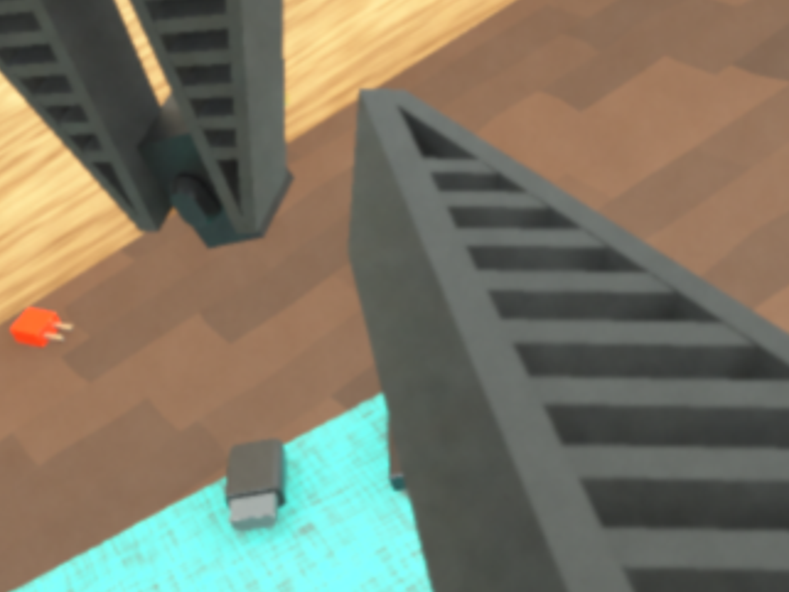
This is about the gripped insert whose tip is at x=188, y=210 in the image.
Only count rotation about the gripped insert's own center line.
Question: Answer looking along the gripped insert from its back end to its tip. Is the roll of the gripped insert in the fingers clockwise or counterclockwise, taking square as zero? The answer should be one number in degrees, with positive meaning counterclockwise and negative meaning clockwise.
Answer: -13

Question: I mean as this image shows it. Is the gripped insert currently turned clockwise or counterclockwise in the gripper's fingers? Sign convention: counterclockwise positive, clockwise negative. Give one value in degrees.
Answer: 13

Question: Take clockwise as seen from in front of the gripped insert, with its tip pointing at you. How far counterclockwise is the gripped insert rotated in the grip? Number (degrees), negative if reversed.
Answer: 13
